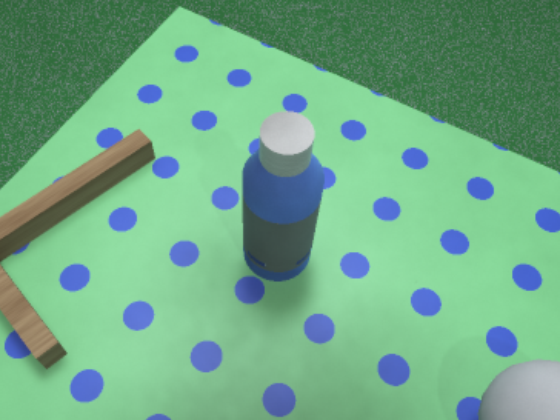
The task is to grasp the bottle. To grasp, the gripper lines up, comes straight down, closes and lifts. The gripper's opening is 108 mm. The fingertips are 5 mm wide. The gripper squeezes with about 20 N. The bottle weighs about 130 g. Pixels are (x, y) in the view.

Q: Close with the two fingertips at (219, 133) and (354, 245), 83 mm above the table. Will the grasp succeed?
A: Yes
